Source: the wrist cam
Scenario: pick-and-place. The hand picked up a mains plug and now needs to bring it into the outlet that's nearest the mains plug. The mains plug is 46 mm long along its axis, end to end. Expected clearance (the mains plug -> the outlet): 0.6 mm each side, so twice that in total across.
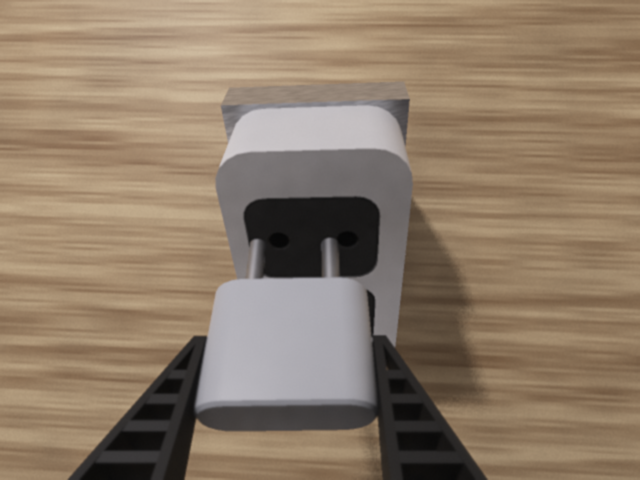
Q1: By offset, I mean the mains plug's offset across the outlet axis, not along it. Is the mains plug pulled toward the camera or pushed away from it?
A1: pulled

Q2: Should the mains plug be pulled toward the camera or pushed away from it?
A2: pushed

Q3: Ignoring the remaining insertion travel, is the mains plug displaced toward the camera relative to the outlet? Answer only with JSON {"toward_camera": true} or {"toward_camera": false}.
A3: {"toward_camera": true}

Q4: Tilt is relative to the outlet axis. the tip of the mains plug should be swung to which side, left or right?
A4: right

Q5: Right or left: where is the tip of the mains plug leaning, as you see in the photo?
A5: left

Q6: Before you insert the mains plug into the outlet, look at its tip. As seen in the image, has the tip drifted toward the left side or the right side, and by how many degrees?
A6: The left side, 3 degrees

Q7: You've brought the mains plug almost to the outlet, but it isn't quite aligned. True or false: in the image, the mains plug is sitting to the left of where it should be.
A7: True

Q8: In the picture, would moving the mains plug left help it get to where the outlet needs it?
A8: No

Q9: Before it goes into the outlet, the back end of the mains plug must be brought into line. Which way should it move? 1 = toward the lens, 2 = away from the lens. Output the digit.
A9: 1

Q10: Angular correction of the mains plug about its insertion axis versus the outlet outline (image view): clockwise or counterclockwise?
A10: counterclockwise
